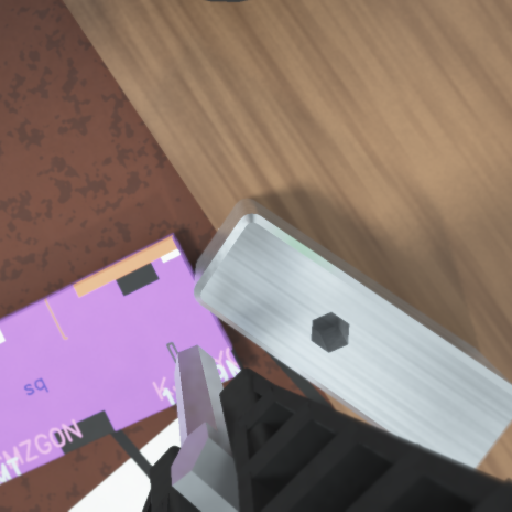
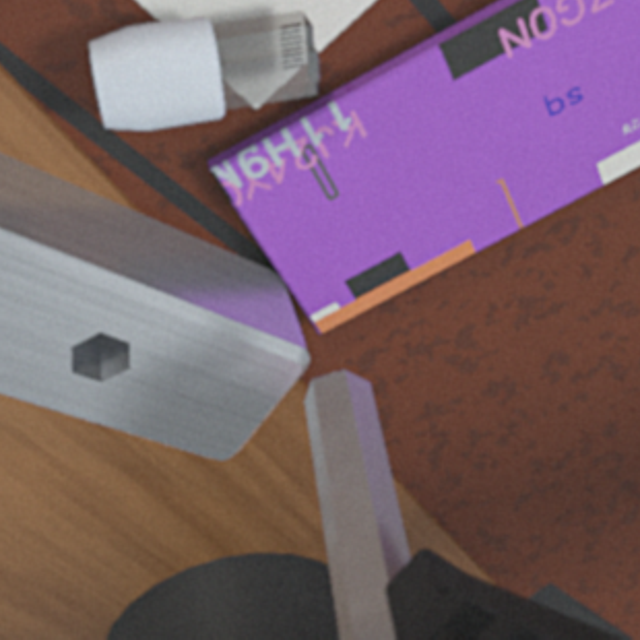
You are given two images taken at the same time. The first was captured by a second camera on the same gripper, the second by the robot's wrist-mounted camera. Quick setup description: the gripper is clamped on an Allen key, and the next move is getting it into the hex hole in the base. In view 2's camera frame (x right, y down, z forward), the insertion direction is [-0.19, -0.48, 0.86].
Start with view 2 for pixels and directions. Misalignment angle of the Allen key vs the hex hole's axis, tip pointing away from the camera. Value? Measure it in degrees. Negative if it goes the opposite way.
-6.8
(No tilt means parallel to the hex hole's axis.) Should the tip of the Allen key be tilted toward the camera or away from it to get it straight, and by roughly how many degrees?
Away from the camera, 6.8°
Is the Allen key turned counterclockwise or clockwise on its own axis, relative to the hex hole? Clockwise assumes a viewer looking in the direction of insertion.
clockwise
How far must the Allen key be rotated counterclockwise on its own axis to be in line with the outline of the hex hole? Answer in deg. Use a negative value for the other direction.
+5.2
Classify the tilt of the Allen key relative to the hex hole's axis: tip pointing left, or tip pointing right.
right
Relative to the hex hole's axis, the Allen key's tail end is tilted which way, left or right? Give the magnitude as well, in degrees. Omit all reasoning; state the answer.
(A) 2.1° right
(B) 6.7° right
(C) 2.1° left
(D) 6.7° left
D
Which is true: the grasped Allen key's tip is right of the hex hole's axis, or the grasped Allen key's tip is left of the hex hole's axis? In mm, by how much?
right, 33.7 mm
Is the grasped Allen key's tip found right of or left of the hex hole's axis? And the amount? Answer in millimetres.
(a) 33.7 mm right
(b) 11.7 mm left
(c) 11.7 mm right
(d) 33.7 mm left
a
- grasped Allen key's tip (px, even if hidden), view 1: [194, 366]
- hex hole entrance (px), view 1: [330, 332]
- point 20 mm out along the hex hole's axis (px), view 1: [350, 373]
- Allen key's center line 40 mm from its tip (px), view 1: [212, 458]
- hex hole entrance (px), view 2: [101, 357]
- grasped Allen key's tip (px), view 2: [336, 388]
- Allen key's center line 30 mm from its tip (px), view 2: [377, 602]
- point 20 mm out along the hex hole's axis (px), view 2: [103, 461]
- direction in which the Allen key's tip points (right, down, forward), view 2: [-0.09, -0.59, 0.80]
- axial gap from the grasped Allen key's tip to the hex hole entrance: 15.5 mm
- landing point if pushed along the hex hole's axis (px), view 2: [311, 318]
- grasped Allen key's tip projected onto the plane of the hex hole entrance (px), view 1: [195, 336]
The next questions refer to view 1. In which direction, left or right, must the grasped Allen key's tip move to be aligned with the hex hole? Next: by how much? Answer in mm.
right, 33.5 mm
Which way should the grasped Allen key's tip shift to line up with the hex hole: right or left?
right
